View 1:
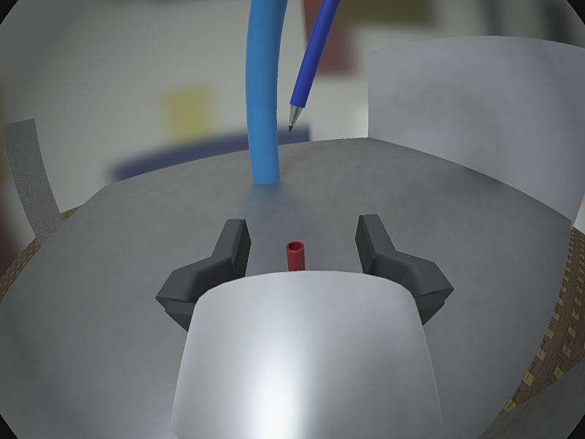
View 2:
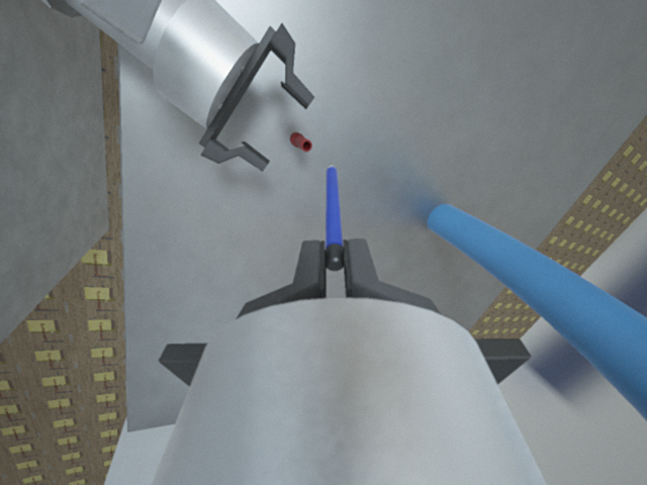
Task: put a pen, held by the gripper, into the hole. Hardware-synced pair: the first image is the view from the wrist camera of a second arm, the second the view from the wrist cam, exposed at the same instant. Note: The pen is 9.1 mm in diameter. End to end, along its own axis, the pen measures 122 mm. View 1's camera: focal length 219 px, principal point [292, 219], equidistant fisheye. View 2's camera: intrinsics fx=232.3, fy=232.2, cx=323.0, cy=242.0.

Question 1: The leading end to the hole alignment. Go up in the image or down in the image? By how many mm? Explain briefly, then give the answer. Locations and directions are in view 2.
Leading end at [331, 163], hole at [306, 145]
Gap along the axis ≈ 81.6 mm
Pushed straight in, it lands at [306, 147]
Its miss has a component of 2.1 px down in the image
Scale that way ≈ 0.93 px/mm
Offset = 2.1 / 0.93 = 2.3 mm
So: up, 2.3 mm
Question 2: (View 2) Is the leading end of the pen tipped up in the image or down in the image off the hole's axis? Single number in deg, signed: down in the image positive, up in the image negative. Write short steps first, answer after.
Leading end at [331, 163]
50 mm back along its center line: [332, 192]
If it were straight, that would be at [356, 180]
The difference has a component of 11.1 px down in the image
At about 1.4 px/mm, that's 11.1 / 1.4 = 7.9 mm
Its back end leans asin(7.9 / 50) = 9° that way, so its leading end points up in the image
So: -9
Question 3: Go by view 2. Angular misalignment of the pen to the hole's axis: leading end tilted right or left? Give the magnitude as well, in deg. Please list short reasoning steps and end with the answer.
Leading end at [331, 163]
50 mm back along its center line: [332, 192]
If it were straight, that would be at [356, 180]
The difference has a component of 21.5 px left
At about 1.33 px/mm, that's 21.5 / 1.33 = 16.2 mm
Its back end leans asin(16.2 / 50) = 19° that way, so its leading end points right
So: right, 19°
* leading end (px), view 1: [289, 131]
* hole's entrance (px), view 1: [295, 246]
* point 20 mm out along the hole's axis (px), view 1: [293, 223]
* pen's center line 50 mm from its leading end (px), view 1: [313, 52]
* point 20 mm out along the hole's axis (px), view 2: [311, 148]
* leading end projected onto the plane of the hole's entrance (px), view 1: [297, 245]
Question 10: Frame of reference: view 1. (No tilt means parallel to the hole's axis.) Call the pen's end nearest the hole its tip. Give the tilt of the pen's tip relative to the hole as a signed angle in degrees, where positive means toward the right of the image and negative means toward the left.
-19°
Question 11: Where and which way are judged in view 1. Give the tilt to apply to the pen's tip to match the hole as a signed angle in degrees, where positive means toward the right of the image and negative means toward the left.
+19°
